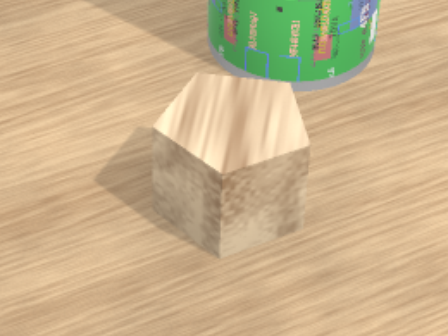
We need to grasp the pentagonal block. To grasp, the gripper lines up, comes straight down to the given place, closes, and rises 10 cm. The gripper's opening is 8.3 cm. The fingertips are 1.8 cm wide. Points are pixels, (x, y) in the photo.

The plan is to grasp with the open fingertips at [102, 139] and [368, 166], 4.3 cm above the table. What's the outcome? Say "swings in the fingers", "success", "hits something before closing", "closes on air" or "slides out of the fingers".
closes on air
